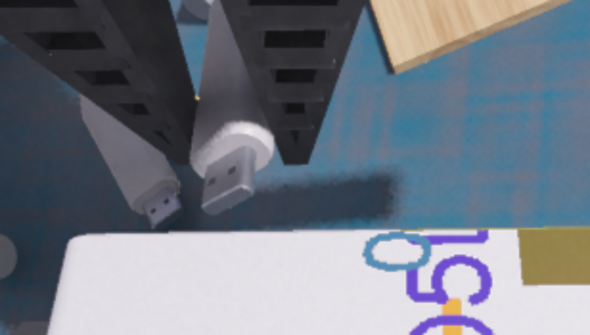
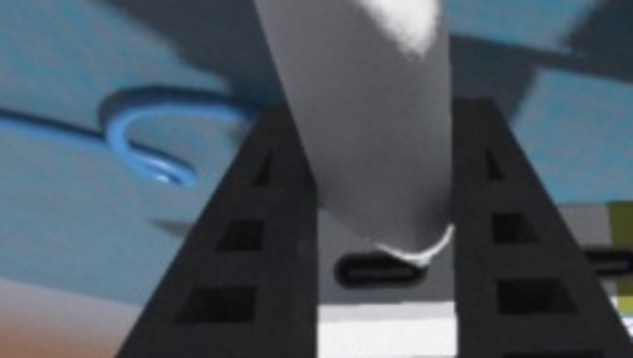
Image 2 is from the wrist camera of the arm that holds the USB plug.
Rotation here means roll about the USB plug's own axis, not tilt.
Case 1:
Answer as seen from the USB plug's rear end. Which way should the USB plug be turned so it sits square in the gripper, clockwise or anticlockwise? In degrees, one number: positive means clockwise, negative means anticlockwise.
-31
